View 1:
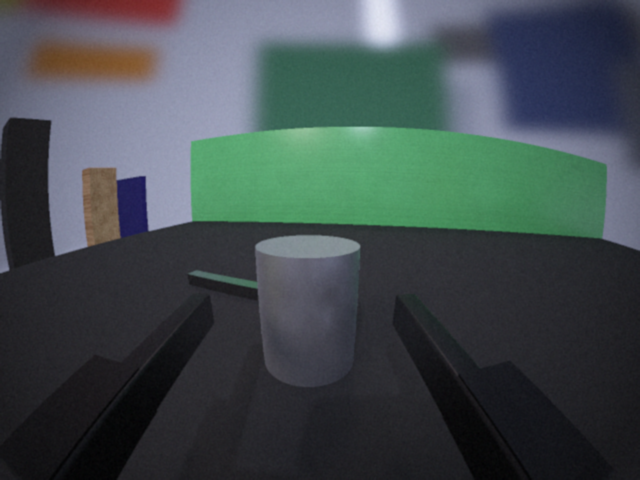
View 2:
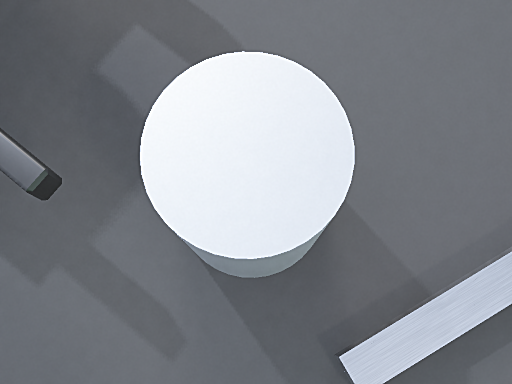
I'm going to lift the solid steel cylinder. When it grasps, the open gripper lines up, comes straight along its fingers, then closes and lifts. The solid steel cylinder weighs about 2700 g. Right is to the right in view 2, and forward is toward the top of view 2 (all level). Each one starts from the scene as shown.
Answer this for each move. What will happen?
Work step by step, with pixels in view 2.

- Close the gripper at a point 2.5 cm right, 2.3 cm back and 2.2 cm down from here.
Open fingertips: (137, 245) and (285, 69)
Their height above the table: 4.6 cm
Way in: clear.
The fingers overlap it by 1.7 cm from their tips.
They meet a corner or a slope.
That's too steep for friction to hold.
Answer: It slips out of the fingers as they lift.

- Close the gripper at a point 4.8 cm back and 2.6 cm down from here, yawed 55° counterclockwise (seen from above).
Open fingertips: (123, 110) and (180, 333)
Their height above the table: 4.3 cm
Way in: clear.
Between the pads: nothing. They close 0.7 cm short of it.
Answer: The fingers miss it, and close on air.
